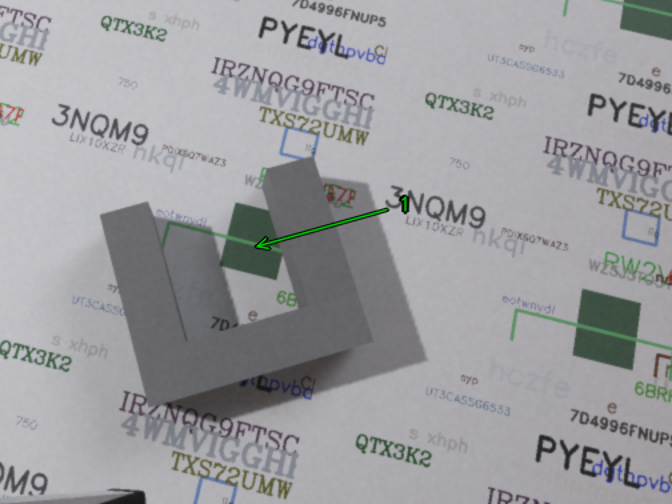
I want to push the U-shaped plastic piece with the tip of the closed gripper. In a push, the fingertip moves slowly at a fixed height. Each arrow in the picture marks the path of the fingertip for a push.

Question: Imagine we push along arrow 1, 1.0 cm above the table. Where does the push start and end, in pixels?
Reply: From (387, 209) to (257, 246)

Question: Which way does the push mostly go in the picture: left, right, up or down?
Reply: left

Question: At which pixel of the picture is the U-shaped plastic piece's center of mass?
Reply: (237, 297)

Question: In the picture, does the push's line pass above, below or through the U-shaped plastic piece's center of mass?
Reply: Above it

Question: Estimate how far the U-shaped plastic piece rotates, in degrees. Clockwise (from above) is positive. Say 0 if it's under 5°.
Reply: -18
